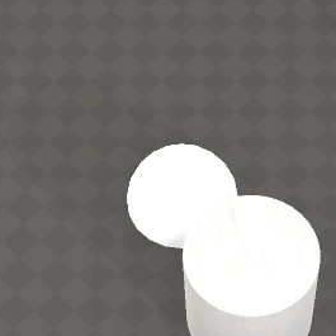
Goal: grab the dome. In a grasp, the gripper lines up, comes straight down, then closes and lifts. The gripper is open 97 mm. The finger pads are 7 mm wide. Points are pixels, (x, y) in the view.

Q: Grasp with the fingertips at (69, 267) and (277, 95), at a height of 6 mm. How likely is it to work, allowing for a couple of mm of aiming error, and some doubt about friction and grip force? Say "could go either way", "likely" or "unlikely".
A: could go either way
